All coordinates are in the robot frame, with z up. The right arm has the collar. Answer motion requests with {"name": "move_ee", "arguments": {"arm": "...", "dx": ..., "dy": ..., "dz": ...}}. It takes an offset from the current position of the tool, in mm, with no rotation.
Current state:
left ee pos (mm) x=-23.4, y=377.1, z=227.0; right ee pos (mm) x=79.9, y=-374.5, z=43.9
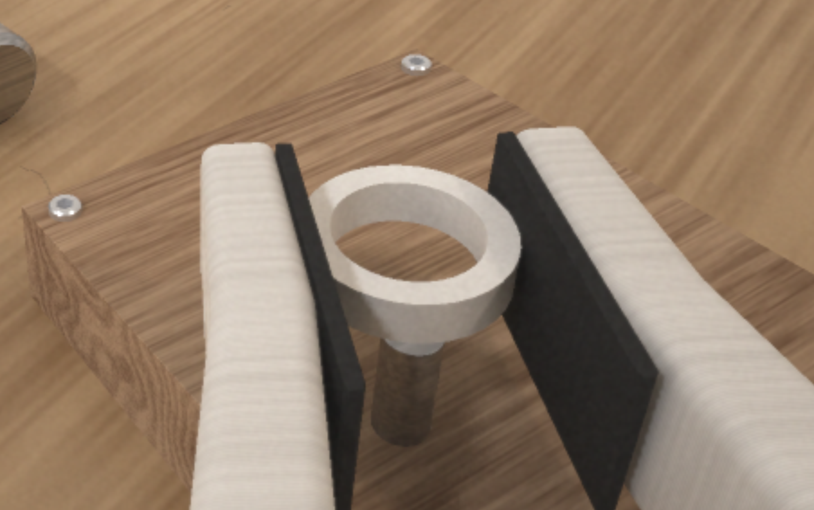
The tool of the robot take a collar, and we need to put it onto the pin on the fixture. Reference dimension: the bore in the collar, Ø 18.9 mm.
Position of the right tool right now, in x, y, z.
x=79.9, y=-374.5, z=43.9
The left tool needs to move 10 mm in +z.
{"name": "move_ee", "arguments": {"arm": "left", "dx": 0.0, "dy": 0.0, "dz": 10.0}}
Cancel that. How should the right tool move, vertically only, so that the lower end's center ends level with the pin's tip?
{"name": "move_ee", "arguments": {"arm": "right", "dx": 0.0, "dy": 0.0, "dz": -3.5}}
